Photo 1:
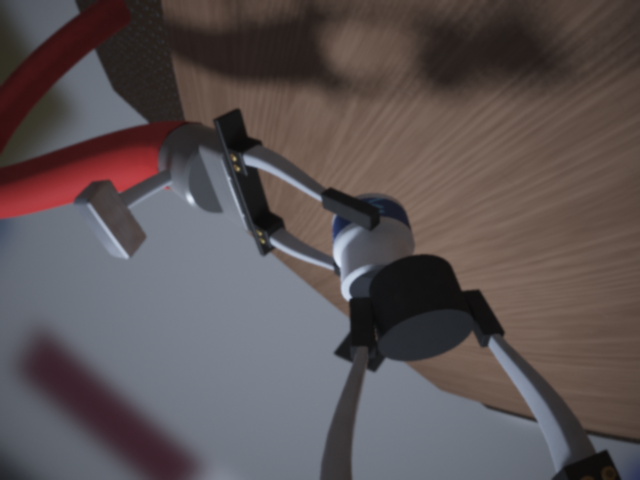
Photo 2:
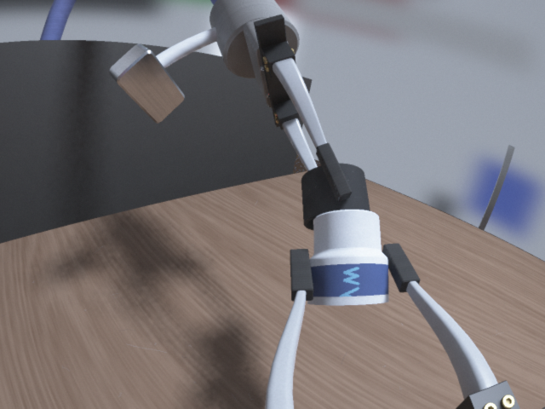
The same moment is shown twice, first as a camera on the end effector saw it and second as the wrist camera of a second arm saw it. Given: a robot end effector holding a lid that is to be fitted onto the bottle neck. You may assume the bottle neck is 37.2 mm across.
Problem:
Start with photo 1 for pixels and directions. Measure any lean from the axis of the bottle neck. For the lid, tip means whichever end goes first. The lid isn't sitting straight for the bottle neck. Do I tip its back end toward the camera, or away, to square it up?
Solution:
Away
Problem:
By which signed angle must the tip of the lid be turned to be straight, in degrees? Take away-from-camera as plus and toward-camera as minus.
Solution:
-2°
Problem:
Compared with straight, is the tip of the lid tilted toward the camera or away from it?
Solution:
The tip is tilted 2° away from the camera.
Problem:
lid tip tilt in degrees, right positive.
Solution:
-3
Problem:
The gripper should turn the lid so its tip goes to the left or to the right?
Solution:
So the tip goes to the right.
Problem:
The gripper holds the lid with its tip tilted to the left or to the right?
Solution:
The tip is tilted to the left.
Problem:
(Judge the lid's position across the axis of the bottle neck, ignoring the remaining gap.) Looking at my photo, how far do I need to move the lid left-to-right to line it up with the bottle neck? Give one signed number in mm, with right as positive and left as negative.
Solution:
-15.4 mm
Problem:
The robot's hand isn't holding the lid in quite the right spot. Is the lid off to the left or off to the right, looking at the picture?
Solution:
It's off to the right.
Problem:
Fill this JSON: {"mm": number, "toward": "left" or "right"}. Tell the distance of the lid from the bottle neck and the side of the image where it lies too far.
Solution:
{"mm": 15.4, "toward": "right"}
